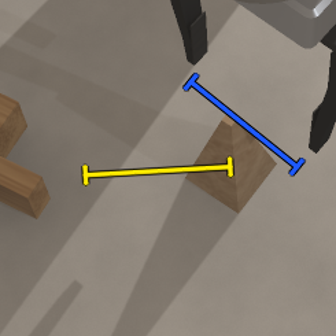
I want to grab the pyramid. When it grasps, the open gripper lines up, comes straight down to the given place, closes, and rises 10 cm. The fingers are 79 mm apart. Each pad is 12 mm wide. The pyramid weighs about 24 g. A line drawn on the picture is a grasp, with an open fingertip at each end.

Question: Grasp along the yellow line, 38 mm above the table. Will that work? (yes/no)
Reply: no
